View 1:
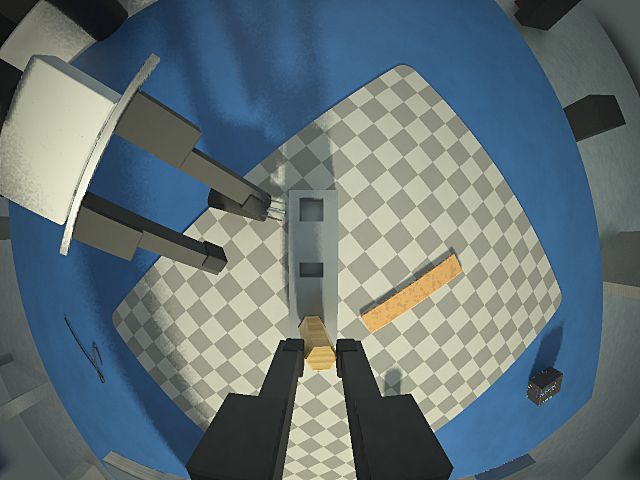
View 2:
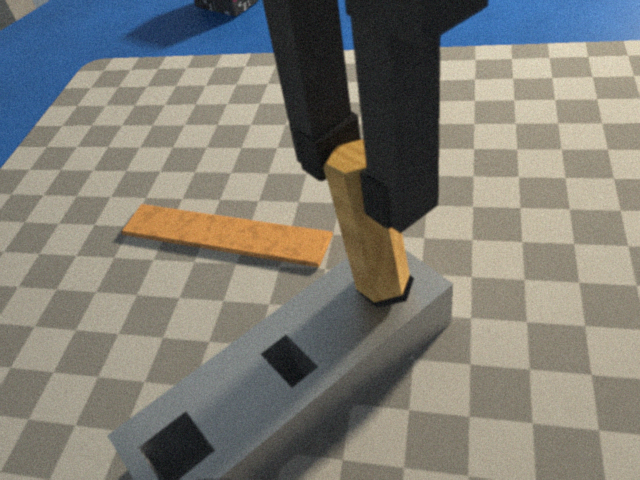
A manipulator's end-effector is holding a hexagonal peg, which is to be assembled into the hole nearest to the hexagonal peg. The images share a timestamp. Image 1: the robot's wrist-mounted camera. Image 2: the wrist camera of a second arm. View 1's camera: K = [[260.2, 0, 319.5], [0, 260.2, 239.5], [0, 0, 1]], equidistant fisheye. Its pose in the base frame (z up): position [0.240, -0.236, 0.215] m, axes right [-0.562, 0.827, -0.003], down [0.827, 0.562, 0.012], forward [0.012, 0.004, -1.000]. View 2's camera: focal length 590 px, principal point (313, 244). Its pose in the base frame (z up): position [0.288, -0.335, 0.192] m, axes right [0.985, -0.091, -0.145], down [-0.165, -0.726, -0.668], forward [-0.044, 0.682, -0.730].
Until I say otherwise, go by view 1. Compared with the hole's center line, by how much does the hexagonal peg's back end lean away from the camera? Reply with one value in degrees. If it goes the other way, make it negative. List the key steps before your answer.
Tip at (311, 326)
50 mm back along its center line: (320, 354)
If it were straight, that would be at (308, 354)
The difference has a component of 1.1 px closer to the camera
At about 1.5 px/mm, that's 1.1 / 1.5 = 0.7 mm
Its back end leans asin(0.7 / 50) = 1° that way, so its tip points farther from the camera
Answer: -1

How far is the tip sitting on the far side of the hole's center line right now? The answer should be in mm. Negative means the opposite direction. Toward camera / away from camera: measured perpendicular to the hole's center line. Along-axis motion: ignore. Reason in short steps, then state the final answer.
View 1: tip at (311, 326), hole at (311, 326)
View 2: tip at (383, 283), hole at (385, 284)
Let g be the gap along the axis, d the offset away from view 1's camera, and s the offset to the right in view 1
s ≈ -0.1 mm
In view 1 it looks -0.4 mm out along the axis: 0.34 g + 0.94 d = -0.4
In view 2 it looks 0.4 mm out along the axis: 0.62 g + 0.44 d + 0.65 s = 0.4
Solving: g = 1.4 mm, d = -0.9 mm
Answer: -0.9

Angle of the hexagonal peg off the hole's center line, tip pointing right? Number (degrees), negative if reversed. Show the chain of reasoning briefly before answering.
Tip at (311, 326)
50 mm back along its center line: (320, 354)
If it were straight, that would be at (308, 354)
The difference has a component of 11.5 px right
At about 1.72 px/mm, that's 11.5 / 1.72 = 6.7 mm
Its back end leans asin(6.7 / 50) = 8° that way, so its tip points left
Answer: -8
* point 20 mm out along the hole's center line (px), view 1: (310, 336)
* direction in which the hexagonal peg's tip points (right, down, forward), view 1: [-0.13, -0.01, 0.99]
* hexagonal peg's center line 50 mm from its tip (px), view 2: (358, 170)
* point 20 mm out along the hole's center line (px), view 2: (381, 247)
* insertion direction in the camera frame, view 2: [0.14, 0.67, 0.73]
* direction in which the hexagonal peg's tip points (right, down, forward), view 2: [0.23, 0.73, 0.65]
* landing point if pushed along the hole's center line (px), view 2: (383, 285)
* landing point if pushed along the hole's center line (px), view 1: (311, 325)
